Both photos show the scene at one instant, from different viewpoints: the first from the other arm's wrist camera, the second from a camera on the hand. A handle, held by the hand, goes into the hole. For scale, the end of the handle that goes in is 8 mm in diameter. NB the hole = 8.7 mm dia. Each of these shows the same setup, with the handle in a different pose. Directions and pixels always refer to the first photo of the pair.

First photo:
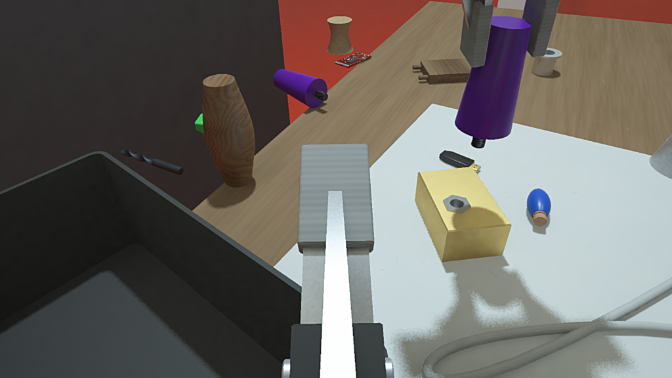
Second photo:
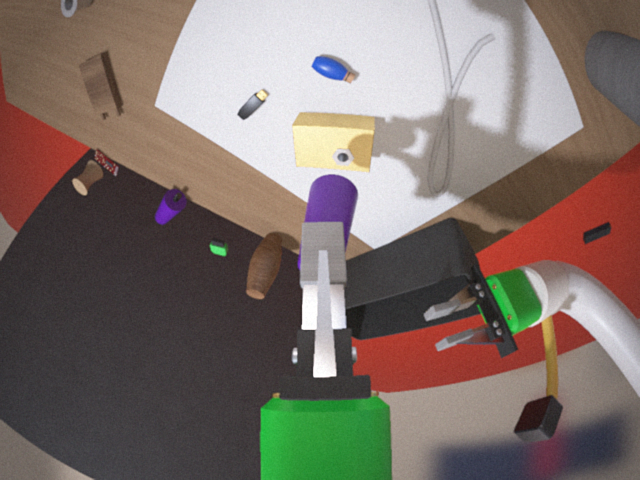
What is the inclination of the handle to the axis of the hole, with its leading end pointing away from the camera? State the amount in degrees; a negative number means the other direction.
-1
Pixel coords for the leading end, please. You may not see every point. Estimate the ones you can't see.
(477, 145)
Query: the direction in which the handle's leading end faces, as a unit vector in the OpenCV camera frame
[-0.02, 0.79, 0.61]

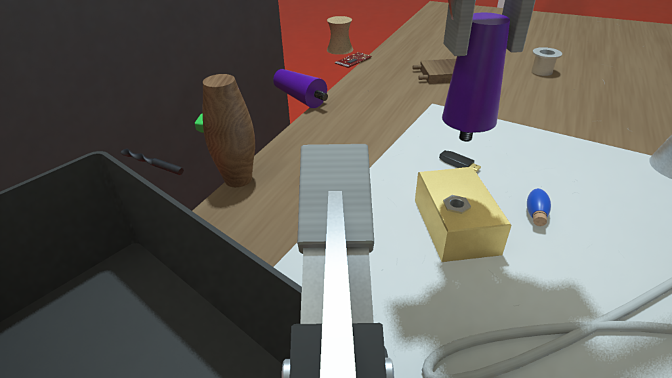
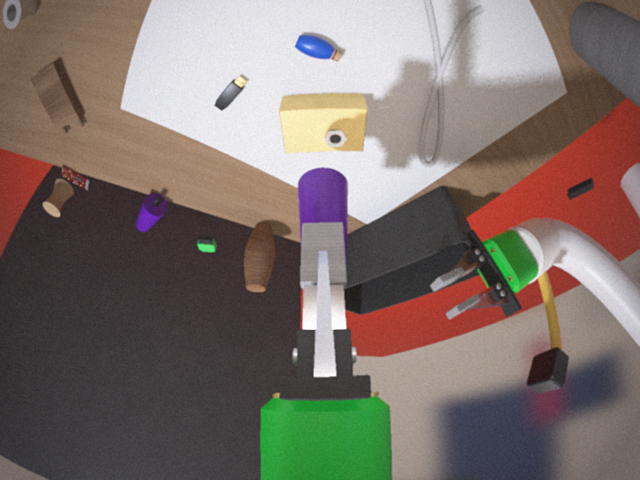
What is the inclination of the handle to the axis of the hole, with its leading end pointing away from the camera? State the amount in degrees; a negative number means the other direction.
0
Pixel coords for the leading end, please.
(465, 138)
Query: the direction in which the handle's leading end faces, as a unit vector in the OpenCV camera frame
[0.02, 0.79, 0.61]

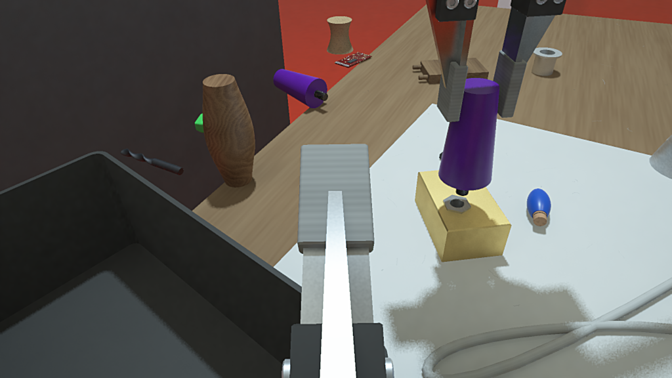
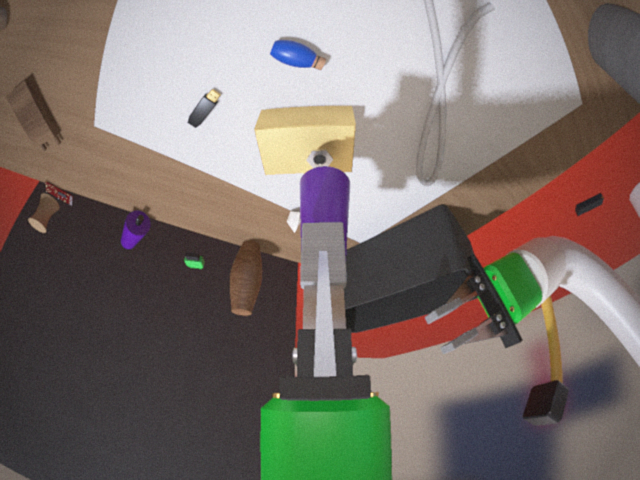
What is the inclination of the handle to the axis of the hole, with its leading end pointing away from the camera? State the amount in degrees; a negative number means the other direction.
0
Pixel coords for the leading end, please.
(461, 192)
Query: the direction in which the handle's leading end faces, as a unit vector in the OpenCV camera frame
[0.05, 0.80, 0.59]

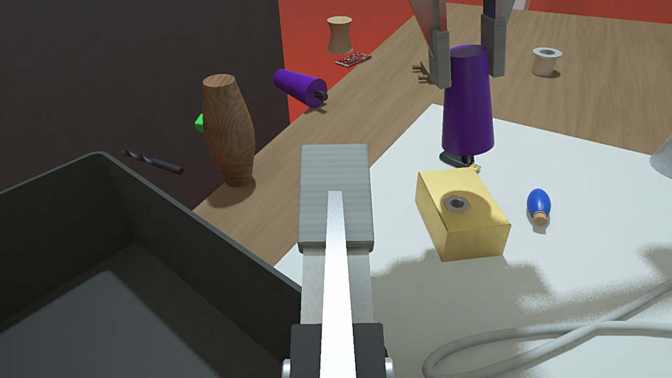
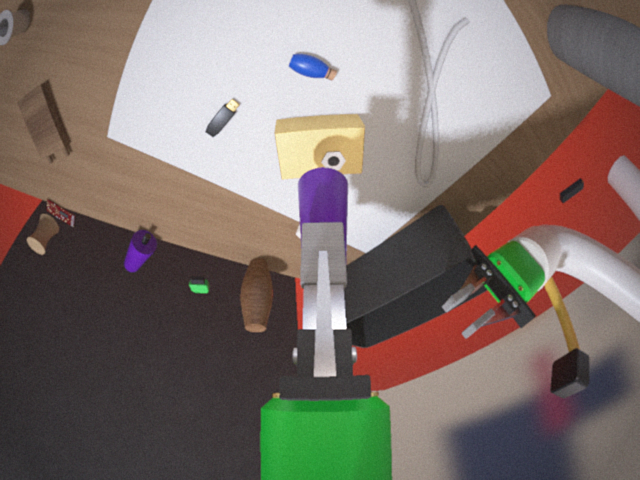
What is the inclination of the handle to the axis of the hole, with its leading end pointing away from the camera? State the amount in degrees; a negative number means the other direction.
-1
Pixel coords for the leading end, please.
(467, 161)
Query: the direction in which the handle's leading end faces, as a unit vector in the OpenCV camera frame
[0.18, 0.82, 0.54]

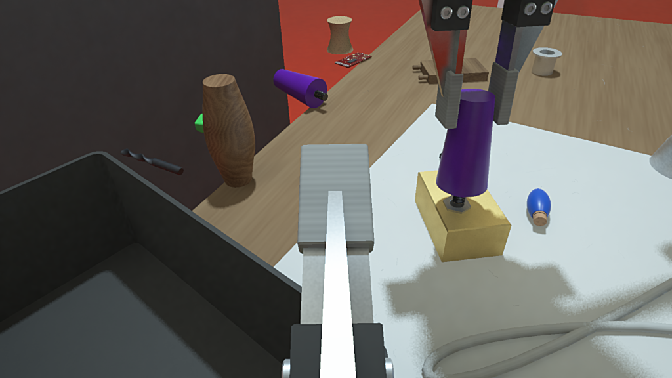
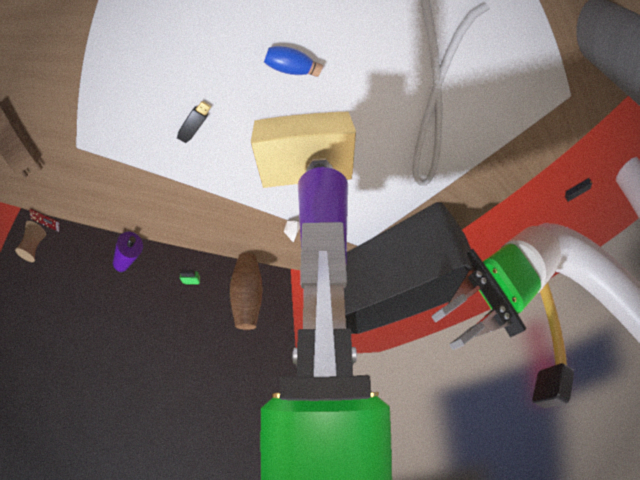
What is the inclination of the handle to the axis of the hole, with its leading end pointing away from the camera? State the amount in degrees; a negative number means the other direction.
-5
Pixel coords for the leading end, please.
(458, 200)
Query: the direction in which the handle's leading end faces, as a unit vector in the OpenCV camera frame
[0.03, 0.84, 0.54]
